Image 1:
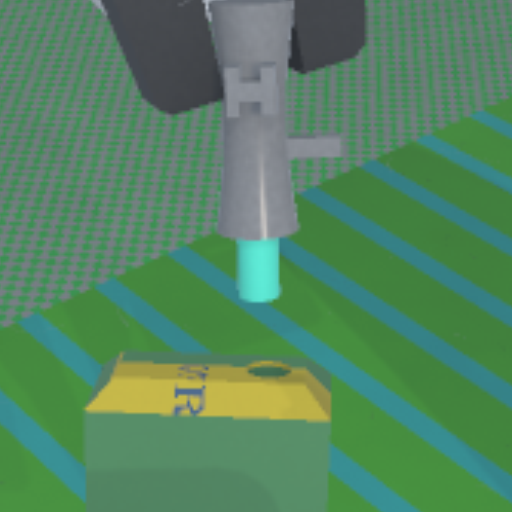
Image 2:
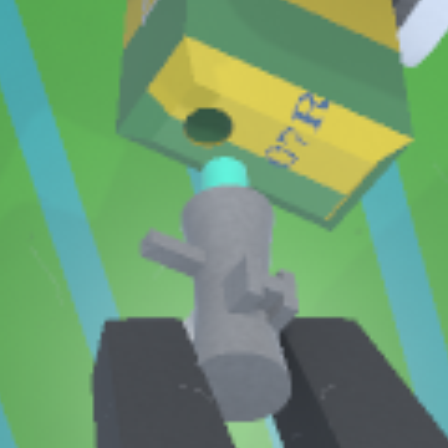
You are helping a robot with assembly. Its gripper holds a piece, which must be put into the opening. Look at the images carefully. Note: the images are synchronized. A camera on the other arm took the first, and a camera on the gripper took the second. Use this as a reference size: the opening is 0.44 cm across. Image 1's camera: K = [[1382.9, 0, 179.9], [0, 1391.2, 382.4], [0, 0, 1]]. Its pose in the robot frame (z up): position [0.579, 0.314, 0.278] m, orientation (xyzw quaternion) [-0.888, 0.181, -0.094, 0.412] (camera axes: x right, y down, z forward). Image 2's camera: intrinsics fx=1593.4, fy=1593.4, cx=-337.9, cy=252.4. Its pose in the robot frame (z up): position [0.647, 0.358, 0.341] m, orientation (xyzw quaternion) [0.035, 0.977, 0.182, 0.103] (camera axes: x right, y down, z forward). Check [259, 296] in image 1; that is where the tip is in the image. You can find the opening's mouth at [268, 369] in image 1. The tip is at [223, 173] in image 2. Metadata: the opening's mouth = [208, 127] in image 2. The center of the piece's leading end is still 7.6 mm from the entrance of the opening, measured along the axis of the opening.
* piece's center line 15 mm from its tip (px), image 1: [254, 134]
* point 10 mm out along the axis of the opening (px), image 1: [271, 268]
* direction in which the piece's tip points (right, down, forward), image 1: [0.05, 0.93, 0.36]
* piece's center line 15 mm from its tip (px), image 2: [231, 286]
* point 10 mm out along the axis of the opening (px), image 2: [207, 192]
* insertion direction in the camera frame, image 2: [0.26, -0.63, 0.73]
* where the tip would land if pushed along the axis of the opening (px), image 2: [223, 125]
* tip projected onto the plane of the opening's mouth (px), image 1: [257, 372]

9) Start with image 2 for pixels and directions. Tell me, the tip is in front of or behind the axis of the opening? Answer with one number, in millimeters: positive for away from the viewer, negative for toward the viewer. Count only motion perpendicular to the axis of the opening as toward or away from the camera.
-0.2

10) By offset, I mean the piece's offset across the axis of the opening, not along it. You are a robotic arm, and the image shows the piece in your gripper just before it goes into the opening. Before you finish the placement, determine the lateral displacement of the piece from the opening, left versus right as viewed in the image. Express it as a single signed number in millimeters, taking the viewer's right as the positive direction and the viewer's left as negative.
+1.4 mm

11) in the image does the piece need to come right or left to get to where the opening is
left

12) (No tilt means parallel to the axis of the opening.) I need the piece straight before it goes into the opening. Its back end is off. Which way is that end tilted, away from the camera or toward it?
Away from the camera.
